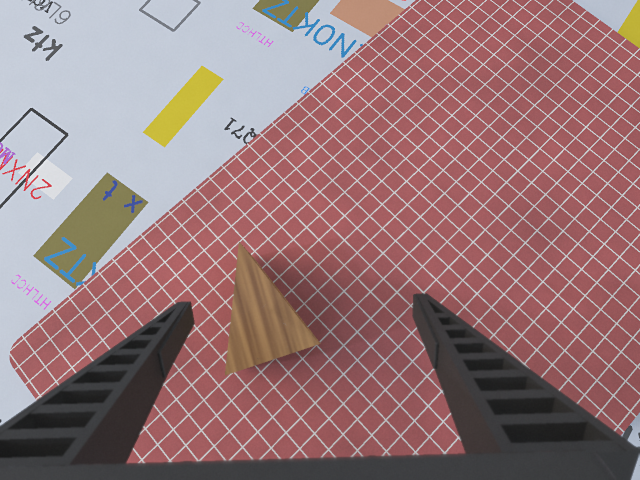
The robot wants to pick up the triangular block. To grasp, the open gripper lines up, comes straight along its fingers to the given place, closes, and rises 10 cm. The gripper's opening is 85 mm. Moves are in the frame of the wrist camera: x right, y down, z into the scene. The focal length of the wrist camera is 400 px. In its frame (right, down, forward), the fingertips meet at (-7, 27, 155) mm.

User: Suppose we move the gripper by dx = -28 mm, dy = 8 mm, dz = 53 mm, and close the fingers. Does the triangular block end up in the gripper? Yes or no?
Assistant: Yes

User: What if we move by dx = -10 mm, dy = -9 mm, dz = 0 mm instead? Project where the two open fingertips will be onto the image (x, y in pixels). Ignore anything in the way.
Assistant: (166, 289) and (385, 281)

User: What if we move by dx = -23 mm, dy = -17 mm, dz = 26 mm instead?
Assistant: (161, 265) and (348, 258)
